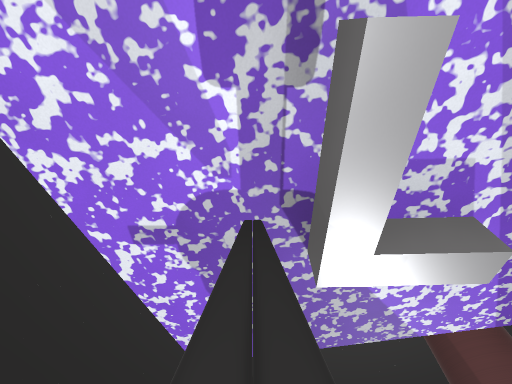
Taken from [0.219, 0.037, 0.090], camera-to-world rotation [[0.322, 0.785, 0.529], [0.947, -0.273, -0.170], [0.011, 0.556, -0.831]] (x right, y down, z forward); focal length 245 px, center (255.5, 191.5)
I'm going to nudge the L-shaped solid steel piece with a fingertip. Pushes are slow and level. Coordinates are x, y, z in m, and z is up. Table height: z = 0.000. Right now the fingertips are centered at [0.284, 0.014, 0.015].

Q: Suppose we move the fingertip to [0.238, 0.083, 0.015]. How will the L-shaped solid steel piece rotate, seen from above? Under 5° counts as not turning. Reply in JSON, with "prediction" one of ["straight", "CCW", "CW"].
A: {"prediction": "CW"}
